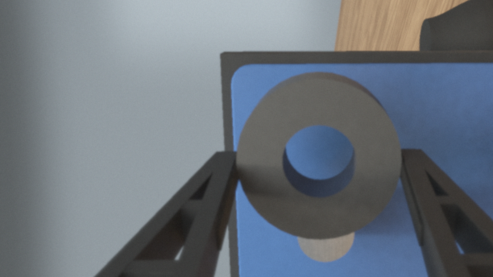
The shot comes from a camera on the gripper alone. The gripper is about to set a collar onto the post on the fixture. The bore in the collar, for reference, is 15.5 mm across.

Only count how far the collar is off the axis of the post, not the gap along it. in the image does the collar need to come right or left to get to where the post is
right
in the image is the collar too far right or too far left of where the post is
too far left
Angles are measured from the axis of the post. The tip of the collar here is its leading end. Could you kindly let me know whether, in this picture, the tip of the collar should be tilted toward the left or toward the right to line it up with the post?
The tip should be tilted toward the left.
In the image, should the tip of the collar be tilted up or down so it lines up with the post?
down
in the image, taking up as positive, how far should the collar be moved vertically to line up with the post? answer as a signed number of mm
-22.2 mm
